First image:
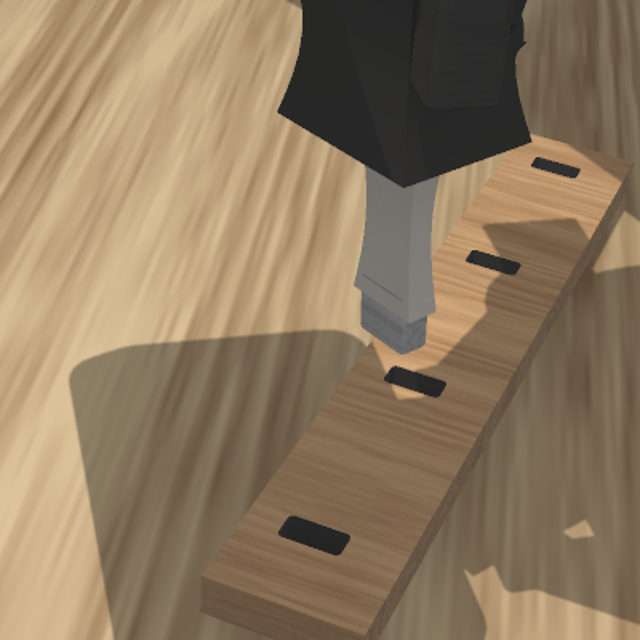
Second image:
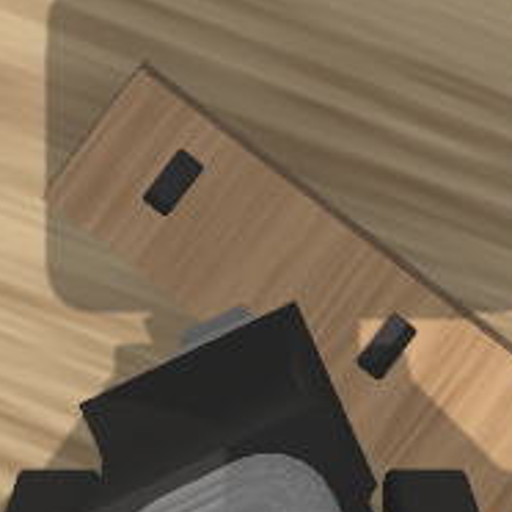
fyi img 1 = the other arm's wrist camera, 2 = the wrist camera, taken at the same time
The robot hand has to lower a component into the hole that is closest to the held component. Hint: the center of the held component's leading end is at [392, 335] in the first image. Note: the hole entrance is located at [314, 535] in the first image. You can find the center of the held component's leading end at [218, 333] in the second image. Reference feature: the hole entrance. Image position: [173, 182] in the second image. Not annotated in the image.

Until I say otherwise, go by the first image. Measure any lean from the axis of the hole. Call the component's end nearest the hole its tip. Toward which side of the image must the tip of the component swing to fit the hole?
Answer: Left
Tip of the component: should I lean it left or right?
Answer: Left.
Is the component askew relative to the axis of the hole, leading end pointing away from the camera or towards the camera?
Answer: towards
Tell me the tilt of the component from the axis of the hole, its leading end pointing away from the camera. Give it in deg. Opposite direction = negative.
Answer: -2
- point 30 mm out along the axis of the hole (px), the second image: [161, 241]
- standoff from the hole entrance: 32.5 mm
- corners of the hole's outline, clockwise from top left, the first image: [290, 513], [352, 535], [339, 557], [275, 534]
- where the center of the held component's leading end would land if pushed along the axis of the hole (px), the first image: [374, 492]
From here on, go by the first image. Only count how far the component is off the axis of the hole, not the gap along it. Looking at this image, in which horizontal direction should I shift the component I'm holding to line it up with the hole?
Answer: To the left.
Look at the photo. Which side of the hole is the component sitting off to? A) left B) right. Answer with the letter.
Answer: B
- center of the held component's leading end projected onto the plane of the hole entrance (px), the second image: [221, 255]
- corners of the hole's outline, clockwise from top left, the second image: [180, 146], [205, 166], [166, 218], [140, 198]
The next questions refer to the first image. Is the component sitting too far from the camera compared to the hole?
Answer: Yes
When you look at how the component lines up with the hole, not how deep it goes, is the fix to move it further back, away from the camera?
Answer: No
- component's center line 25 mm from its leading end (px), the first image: [400, 189]
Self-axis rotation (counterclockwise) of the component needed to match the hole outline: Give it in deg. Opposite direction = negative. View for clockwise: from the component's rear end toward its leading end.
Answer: 28
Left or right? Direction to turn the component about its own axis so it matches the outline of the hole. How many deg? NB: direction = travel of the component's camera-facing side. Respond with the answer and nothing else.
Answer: 28° right
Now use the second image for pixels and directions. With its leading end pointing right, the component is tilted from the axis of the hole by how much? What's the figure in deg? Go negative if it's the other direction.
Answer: -3
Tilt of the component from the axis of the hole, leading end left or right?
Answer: left
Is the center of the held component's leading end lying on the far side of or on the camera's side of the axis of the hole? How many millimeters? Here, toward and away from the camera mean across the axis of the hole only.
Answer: 11.3 mm to the far side
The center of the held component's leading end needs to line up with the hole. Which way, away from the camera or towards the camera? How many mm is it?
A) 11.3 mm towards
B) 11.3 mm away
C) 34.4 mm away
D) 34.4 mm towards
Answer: A
